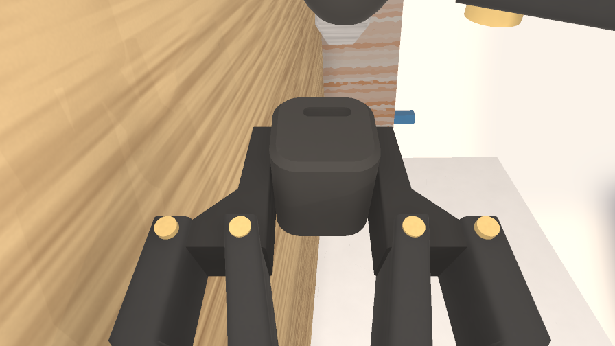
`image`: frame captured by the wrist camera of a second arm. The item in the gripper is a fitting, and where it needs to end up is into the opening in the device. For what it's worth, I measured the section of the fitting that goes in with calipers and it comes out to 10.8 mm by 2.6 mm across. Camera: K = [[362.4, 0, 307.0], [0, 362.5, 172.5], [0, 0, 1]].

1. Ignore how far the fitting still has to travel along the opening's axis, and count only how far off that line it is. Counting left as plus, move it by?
2.1 mm
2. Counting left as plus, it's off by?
-2.1 mm
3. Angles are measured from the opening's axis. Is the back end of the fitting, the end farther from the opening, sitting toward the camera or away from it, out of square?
Toward the camera
